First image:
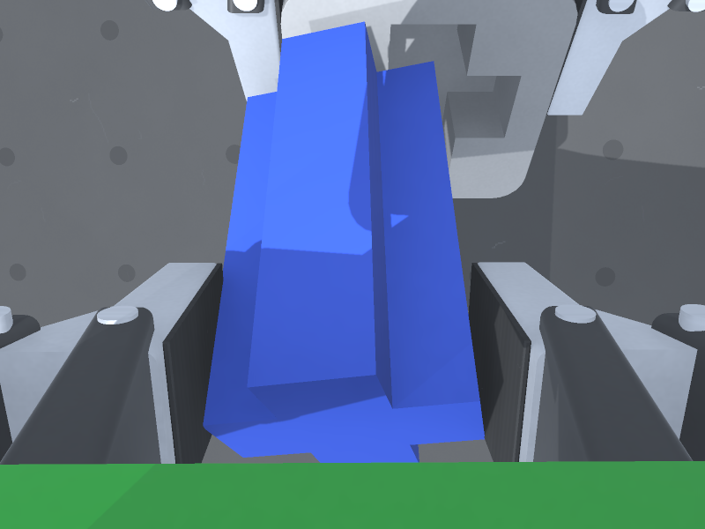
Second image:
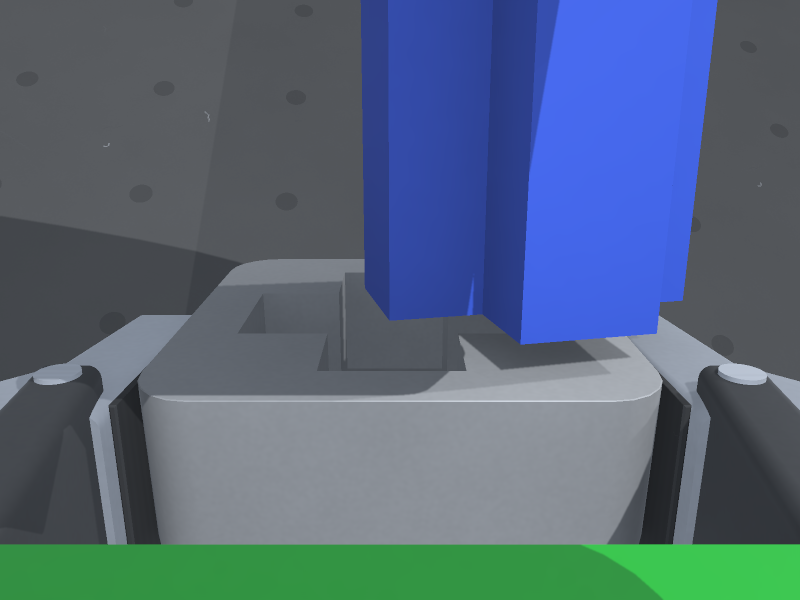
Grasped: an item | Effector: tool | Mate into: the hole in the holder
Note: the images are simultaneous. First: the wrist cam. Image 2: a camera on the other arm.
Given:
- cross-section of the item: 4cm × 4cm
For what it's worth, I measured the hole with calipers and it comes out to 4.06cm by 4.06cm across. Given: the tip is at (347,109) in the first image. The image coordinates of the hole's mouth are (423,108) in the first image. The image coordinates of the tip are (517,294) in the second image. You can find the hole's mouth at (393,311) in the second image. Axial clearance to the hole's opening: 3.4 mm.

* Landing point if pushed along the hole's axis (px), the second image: (516,316)
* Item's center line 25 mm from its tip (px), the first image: (347,196)
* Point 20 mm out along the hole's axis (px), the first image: (431,169)
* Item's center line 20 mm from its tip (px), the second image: (525,145)
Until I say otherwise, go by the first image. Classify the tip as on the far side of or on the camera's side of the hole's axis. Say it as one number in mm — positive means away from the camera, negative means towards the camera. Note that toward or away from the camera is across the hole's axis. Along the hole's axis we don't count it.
-4.0
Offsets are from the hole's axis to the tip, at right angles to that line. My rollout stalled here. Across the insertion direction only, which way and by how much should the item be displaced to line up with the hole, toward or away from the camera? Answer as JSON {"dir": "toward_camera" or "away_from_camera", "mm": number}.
{"dir": "away_from_camera", "mm": 4.0}
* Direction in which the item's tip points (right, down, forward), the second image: [0.00, 0.97, 0.26]
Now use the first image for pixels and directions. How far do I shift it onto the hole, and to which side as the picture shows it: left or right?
16.9 mm to the right
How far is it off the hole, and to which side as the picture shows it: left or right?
16.9 mm to the left
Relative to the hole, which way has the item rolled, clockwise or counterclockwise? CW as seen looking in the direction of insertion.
Counterclockwise
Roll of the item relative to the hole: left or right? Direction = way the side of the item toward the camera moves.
Left
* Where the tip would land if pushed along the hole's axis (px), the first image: (347,100)
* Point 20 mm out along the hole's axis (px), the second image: (392,170)
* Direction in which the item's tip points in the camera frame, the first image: [-0.01, -0.83, 0.56]
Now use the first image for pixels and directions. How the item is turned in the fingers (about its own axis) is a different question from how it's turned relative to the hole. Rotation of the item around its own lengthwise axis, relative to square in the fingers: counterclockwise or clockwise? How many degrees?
13° counterclockwise
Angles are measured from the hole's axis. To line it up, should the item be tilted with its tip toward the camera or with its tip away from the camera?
Tilt it 3° with its tip away from the camera.
